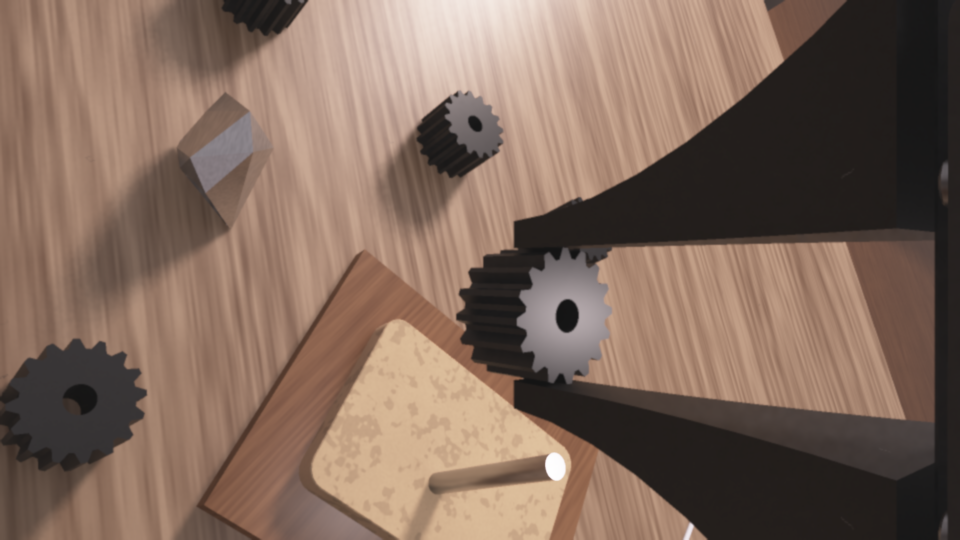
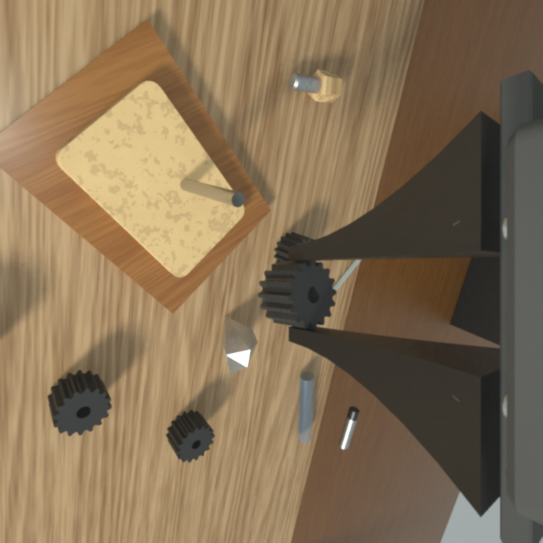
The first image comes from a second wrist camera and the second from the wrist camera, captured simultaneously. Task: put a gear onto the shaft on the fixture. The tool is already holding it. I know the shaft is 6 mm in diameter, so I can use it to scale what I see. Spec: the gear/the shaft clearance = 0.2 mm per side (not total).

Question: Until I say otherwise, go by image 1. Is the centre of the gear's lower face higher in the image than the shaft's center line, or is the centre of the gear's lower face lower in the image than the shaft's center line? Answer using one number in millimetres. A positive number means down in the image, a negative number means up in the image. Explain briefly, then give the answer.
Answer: Leading end at (505, 311), shaft at (555, 466)
Gap along the axis ≈ 14.9 mm
Pushed straight on, it lands at (462, 328)
Its miss has a component of 156.6 px up in the image
Scale that way ≈ 4.47 px/mm
Offset = 156.6 / 4.47 = 35.0 mm
Answer: -35.0
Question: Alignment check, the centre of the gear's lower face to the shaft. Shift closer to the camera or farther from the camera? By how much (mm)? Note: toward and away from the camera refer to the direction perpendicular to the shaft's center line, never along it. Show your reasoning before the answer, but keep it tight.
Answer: Image 1: leading end at (505, 311), shaft at (555, 466)
Image 2: leading end at (282, 292), shaft at (238, 199)
Let g be the gap along the axis, d the offset away from image 1's camera, and s the offset downward in image 1
s ≈ -35.0 mm
In image 1 it looks -5.3 mm out along the axis: 0.7 g + 0.71 d + 0.11 s = -5.3
In image 2 it looks 27.2 mm out along the axis: 0.55 g - 0.82 d - 0.15 s = 27.2
Solving: g = 14.9 mm, d = -16.8 mm
Answer: Farther, 16.8 mm
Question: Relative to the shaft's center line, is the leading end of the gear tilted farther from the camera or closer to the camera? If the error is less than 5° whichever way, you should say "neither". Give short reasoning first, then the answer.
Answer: If it were straight, the gear would be seen about 44° from end-on
It's seen about 42° from end-on
Its tail end leans 44 - 42 = 2° closer to the camera, so its leading end points farther from the camera
Answer: neither
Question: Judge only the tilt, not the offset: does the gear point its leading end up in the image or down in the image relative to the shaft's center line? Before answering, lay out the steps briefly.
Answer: Leading end at (505, 311)
10 mm back along its center line: (538, 314)
If it were straight, that would be at (537, 298)
The difference has a component of 15.1 px down in the image
At about 5.02 px/mm, that's 15.1 / 5.02 = 3.0 mm
Its tail end leans asin(3.0 / 10) = 17° that way, so its leading end points up in the image
Answer: Up
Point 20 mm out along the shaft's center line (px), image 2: (268, 208)
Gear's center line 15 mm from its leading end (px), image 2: (308, 294)
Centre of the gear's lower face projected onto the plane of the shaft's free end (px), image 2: (261, 281)
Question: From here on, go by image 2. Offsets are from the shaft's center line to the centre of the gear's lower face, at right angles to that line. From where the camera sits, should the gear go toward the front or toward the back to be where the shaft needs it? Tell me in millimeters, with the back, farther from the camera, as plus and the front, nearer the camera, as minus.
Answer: -27.9 mm
